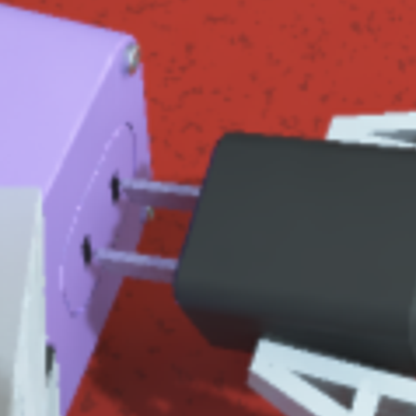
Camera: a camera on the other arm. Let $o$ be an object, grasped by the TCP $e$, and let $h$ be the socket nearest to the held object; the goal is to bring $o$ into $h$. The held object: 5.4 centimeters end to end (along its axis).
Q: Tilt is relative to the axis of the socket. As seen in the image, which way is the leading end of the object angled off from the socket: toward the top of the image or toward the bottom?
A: bottom
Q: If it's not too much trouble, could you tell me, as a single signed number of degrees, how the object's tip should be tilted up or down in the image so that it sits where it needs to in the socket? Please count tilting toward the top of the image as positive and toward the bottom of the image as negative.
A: +7.1°
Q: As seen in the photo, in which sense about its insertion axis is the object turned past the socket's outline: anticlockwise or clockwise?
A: anticlockwise
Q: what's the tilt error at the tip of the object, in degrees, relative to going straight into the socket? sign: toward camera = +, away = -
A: -12.7°
